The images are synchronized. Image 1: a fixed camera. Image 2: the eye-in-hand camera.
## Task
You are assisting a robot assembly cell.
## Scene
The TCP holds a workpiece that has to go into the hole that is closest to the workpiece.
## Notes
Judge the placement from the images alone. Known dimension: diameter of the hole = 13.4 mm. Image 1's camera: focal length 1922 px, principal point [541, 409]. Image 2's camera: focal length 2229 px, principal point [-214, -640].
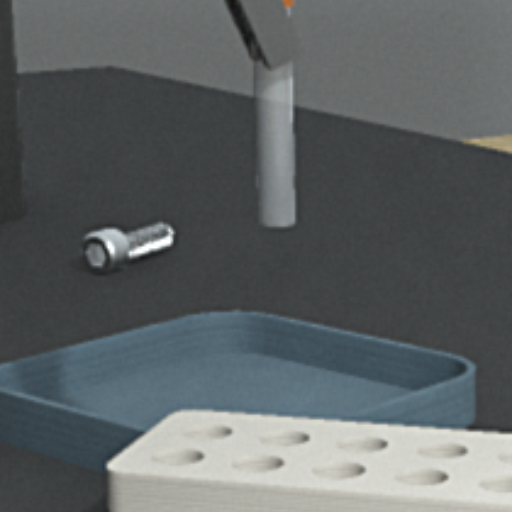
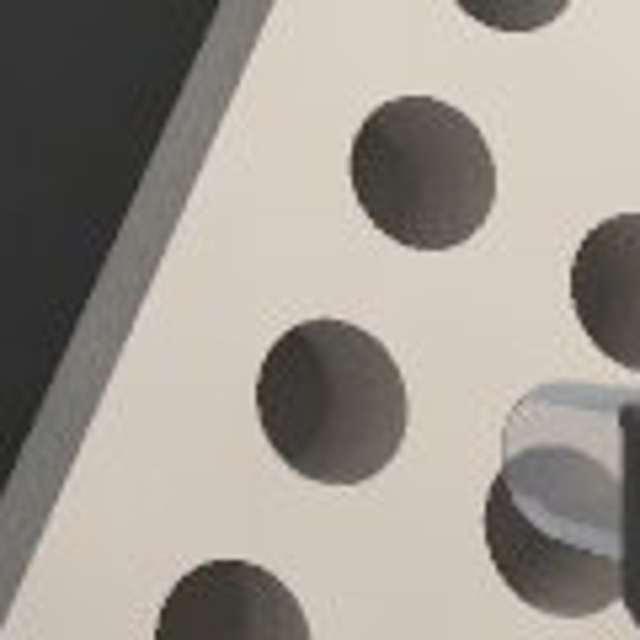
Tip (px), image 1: [276, 223]
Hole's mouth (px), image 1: [284, 438]
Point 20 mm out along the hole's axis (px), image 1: [282, 365]
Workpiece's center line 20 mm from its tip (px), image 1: [274, 146]
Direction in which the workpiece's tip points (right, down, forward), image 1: [-0.02, 0.95, 0.30]
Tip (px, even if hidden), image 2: [570, 460]
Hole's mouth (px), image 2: [332, 401]
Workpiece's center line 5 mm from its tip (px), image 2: [598, 466]
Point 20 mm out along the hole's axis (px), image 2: [395, 413]
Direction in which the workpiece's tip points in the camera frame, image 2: [-0.03, 0.38, 0.92]
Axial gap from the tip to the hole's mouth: 58.0 mm
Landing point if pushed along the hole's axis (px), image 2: [338, 412]
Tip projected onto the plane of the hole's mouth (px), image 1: [281, 438]
